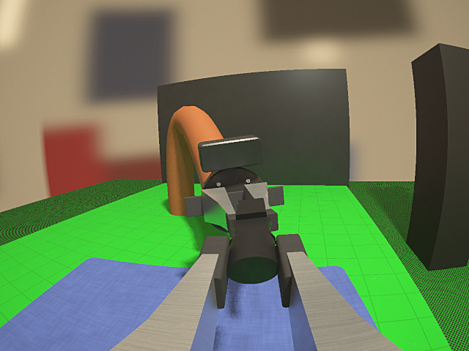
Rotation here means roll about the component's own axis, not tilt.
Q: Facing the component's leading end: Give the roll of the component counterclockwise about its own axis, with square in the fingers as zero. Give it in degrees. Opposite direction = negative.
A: -5
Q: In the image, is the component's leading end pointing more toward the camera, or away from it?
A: away
